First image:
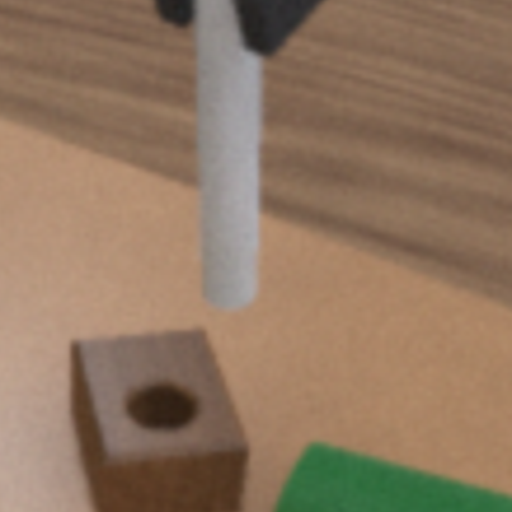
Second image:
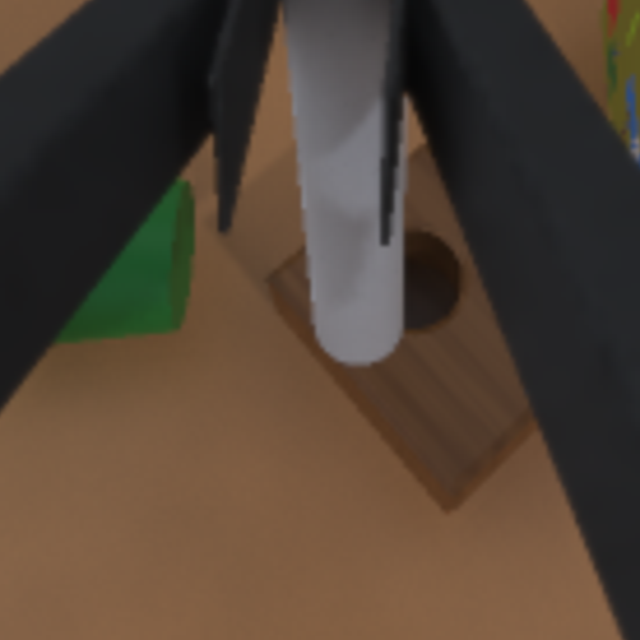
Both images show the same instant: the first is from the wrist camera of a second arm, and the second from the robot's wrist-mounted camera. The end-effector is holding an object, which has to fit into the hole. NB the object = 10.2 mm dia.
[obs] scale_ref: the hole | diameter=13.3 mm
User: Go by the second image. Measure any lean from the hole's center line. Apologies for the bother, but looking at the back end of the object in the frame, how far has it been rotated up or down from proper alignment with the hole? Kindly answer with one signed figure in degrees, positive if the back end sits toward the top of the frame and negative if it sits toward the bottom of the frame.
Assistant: +11°

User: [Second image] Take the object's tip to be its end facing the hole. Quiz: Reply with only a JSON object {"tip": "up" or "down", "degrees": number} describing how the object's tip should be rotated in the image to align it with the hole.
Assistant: {"tip": "up", "degrees": 11}

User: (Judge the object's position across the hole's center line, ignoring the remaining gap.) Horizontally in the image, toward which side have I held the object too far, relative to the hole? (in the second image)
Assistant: The left.

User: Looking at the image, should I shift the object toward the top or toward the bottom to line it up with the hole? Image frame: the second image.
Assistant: Shift it toward the top of the image.

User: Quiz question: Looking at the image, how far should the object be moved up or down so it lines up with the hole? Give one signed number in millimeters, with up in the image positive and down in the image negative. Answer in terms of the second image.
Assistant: +11 mm

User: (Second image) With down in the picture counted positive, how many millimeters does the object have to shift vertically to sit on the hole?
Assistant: -11 mm
